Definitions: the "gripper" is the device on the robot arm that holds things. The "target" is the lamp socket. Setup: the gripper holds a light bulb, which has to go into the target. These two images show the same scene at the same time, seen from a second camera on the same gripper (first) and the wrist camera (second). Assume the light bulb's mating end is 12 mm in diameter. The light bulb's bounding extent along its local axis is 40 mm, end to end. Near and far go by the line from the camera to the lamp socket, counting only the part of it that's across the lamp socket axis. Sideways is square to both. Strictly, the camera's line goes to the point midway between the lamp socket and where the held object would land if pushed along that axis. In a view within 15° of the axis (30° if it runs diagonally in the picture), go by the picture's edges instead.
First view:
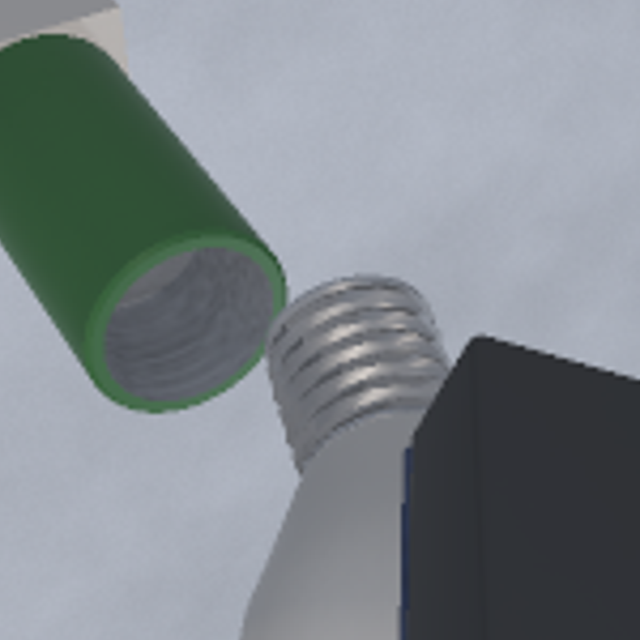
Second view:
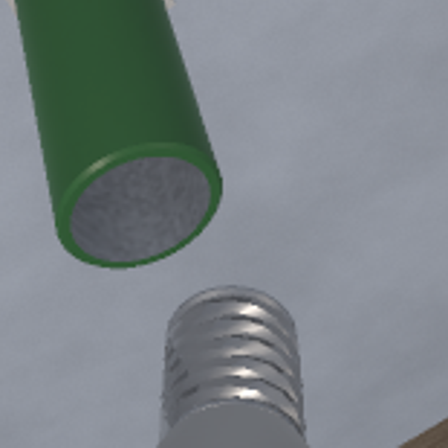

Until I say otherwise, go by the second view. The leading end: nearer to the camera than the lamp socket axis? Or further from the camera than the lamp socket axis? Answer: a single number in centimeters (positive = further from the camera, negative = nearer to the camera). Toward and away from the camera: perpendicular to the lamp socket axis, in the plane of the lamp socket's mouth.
0.7
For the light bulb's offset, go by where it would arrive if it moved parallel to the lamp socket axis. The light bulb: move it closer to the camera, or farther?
Closer
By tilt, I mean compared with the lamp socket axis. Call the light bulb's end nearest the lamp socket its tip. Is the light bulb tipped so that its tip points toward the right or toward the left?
Its tip points toward the right.
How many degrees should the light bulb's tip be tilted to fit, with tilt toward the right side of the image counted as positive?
-13°
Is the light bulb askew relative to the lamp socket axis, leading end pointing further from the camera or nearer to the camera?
further
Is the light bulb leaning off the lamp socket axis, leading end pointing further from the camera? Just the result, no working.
yes
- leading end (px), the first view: (346, 328)
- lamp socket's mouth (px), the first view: (190, 326)
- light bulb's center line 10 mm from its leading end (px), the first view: (382, 445)
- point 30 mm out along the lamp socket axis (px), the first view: (392, 598)
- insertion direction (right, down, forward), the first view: [-0.49, -0.57, 0.66]
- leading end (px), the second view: (231, 336)
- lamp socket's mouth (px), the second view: (141, 210)
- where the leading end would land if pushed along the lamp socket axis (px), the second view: (203, 240)
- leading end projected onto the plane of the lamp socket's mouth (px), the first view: (282, 252)
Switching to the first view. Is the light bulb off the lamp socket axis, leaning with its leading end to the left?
no
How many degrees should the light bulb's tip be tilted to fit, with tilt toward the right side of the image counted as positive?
-17°
